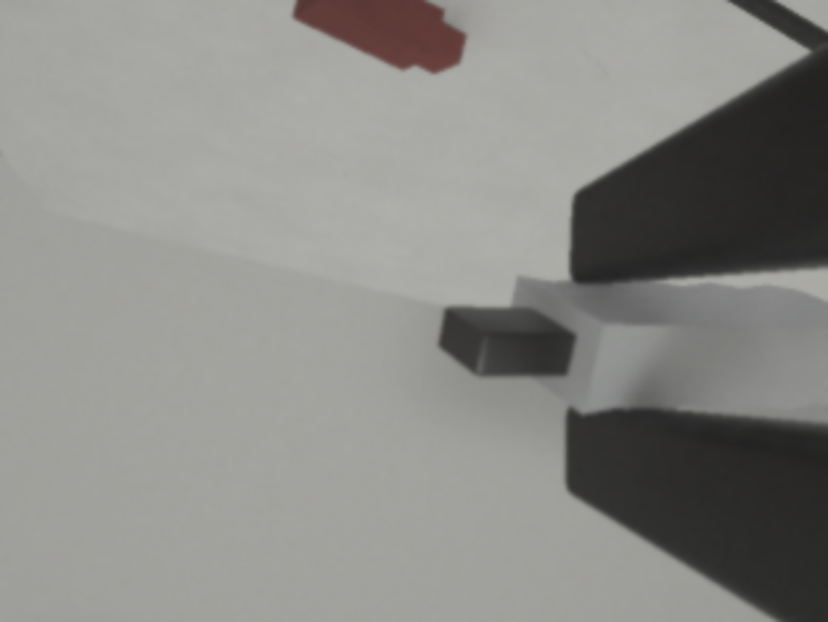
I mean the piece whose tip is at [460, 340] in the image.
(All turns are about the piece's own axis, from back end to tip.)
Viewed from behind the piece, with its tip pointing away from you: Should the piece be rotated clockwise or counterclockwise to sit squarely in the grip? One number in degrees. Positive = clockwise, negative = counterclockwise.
19.5
